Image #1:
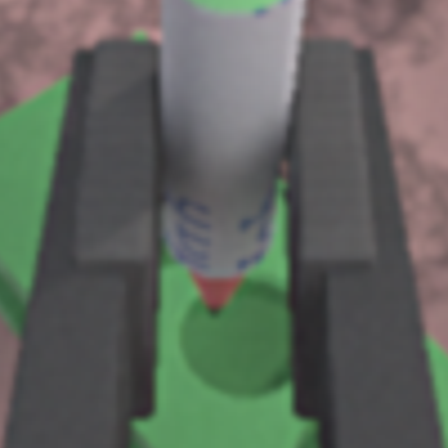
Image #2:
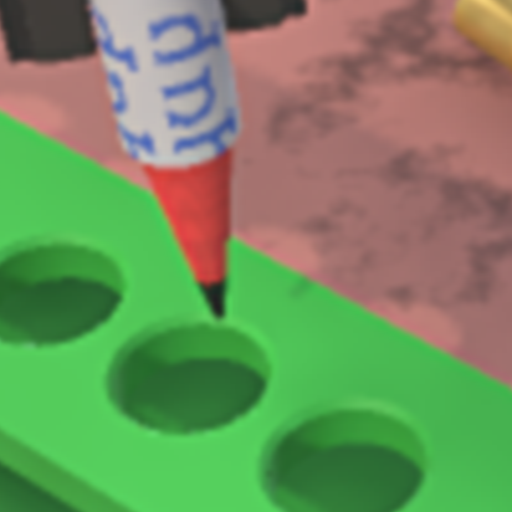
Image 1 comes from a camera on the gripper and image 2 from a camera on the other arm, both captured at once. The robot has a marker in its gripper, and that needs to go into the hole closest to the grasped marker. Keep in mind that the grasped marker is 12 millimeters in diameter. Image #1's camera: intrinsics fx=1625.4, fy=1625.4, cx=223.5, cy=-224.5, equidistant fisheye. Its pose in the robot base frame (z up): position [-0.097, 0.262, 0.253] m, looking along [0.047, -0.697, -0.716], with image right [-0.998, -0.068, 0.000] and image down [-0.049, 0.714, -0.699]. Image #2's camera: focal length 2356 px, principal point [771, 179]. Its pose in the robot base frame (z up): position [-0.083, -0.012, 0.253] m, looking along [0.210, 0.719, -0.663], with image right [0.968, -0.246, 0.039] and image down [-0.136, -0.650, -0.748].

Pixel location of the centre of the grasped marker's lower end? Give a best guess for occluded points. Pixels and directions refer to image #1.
[214, 312]
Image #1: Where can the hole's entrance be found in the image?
[245, 333]
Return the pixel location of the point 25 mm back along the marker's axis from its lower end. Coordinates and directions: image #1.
[219, 228]
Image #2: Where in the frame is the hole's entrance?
[192, 372]
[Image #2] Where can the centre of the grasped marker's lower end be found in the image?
[219, 316]
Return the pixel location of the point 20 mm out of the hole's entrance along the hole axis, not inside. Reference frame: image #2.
[168, 238]
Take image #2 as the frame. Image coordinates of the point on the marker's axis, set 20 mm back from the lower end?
[190, 170]
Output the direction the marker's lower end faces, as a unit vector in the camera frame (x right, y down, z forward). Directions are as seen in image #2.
[0.01, 0.78, 0.62]
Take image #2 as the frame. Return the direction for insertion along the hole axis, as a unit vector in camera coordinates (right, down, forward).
[-0.04, 0.75, 0.66]
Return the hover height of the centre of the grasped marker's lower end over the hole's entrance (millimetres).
7.2
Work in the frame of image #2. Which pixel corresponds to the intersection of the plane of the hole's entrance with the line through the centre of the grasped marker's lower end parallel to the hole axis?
[227, 362]
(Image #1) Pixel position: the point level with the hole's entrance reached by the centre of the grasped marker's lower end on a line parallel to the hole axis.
[214, 336]
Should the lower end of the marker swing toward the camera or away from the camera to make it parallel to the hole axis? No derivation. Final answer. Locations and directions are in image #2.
Away
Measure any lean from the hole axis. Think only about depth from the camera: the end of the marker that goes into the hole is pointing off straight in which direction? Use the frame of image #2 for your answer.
Toward the camera
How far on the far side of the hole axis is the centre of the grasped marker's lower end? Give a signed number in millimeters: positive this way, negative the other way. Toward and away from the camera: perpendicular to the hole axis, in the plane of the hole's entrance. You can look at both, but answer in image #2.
0.5
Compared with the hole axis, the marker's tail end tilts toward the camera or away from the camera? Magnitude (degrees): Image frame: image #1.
4° toward
